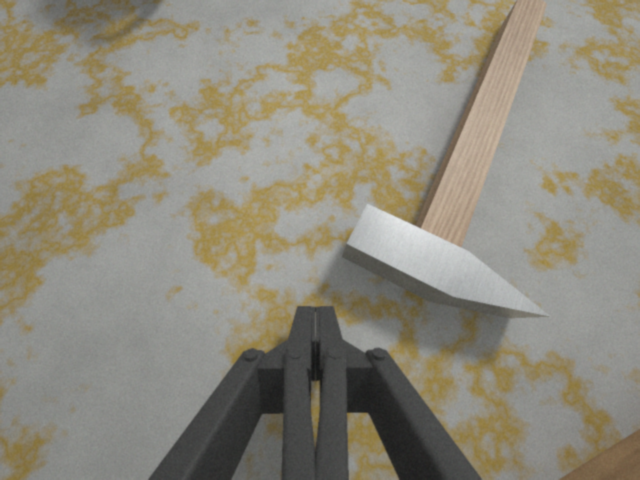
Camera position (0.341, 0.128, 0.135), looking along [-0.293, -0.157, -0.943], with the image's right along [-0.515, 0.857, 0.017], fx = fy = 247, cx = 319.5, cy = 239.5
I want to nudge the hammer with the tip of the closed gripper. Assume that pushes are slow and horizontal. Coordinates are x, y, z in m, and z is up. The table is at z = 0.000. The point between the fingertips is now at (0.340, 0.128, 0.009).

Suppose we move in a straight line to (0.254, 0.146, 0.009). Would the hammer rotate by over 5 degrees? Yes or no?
Yes

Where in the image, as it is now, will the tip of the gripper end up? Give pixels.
(420, 205)
